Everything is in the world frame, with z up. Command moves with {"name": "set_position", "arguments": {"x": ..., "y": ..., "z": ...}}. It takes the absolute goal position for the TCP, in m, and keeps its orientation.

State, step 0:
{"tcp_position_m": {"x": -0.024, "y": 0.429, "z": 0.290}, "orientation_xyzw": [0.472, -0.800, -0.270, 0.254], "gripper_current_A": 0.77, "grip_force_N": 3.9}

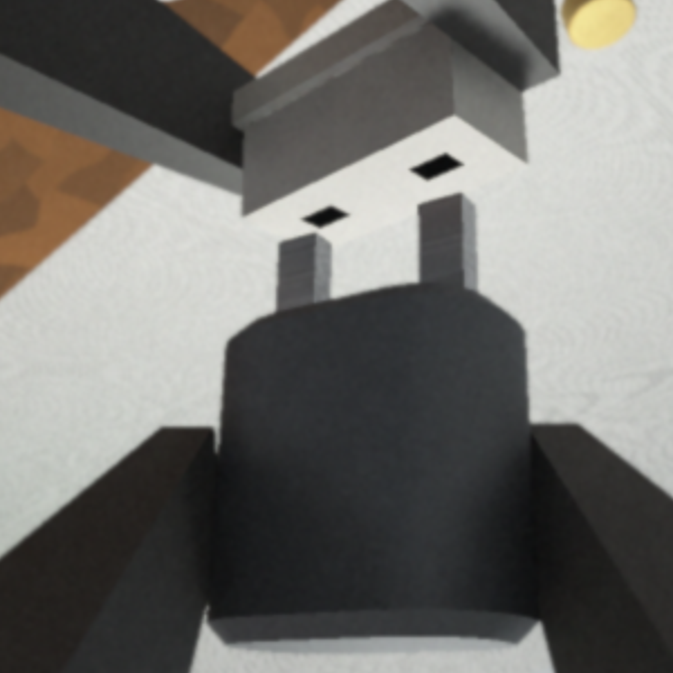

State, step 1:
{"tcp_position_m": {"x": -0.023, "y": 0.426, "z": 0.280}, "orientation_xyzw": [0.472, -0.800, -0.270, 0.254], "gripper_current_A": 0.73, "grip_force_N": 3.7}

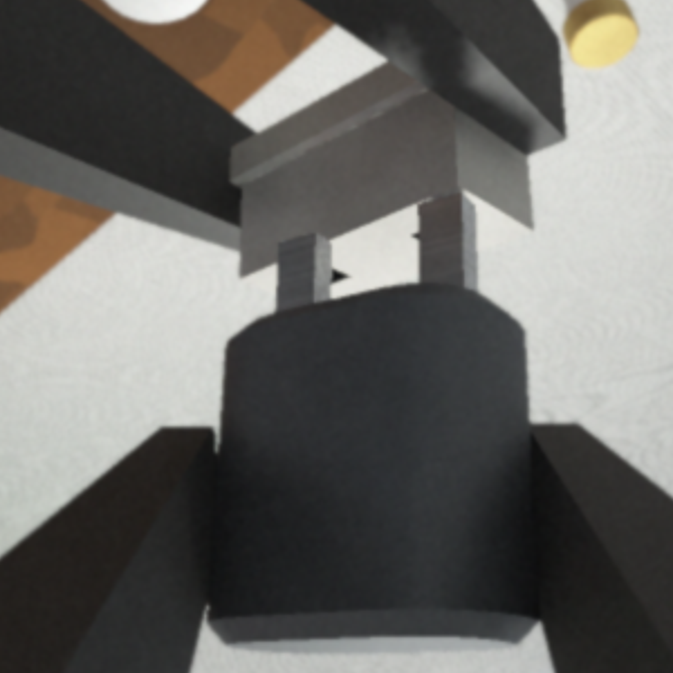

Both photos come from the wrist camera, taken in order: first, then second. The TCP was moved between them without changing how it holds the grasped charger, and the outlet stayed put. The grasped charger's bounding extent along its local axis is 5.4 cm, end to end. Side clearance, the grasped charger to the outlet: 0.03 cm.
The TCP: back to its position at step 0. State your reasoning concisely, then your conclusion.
Now at {"x": -0.023, "y": 0.426, "z": 0.280}
Move by {"x": -0.001, "y": 0.003, "z": 0.010}
x: -0.023 - 0.001 = -0.024
y: 0.426 + 0.003 = 0.429
z: 0.280 + 0.010 = 0.290
=> {"name": "set_position", "arguments": {"x": -0.024, "y": 0.429, "z": 0.290}}
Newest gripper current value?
0.73 A
